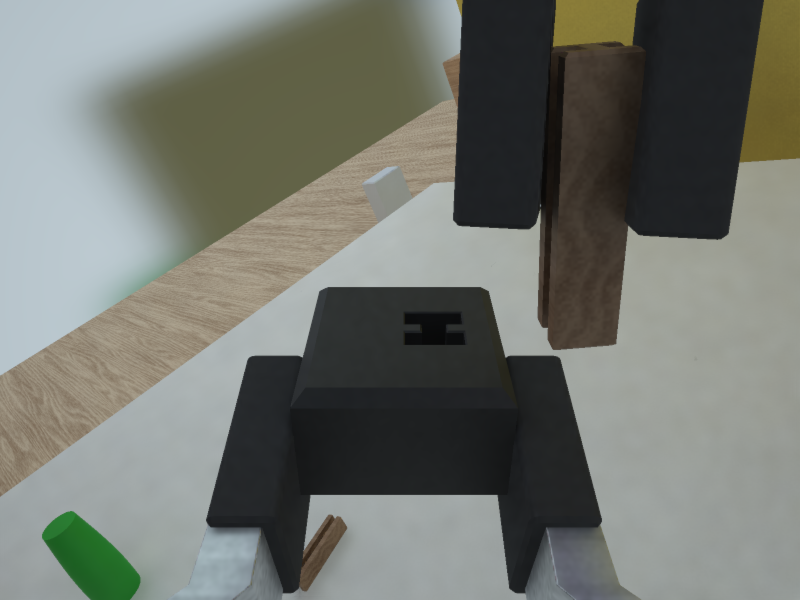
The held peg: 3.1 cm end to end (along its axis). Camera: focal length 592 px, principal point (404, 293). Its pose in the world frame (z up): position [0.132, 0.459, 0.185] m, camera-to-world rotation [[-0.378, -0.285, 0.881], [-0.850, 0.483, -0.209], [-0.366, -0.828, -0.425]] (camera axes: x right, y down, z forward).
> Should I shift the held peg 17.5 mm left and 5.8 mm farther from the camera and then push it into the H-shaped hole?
No. Swing the held peg's rear end 5° right, pivoting on its tip. Twist it 2° clockwise, as seen from its rear end. Then make that move, and guide it straight in.
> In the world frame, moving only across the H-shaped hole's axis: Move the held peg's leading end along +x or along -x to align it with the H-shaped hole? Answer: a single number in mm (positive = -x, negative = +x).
-14.3
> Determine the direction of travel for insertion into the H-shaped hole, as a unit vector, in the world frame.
[0.19, 0.32, -0.93]
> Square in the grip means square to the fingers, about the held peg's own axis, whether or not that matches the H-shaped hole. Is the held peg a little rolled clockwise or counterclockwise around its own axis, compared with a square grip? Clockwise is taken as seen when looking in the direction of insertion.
Counterclockwise
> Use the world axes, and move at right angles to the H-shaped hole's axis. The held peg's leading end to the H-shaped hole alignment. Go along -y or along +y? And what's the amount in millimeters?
+y, 9.9 mm
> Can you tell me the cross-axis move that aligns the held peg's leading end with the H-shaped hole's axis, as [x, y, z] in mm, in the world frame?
[14.3, 9.9, 6.3]
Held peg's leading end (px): (574, 333)
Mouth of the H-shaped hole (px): (434, 327)
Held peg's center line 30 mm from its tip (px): (592, 62)
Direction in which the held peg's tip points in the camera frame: [0.08, 0.89, 0.46]
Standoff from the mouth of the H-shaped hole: 5.1 mm
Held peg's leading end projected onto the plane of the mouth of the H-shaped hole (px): (568, 367)
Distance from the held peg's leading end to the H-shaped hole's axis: 18.5 mm
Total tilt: 5°
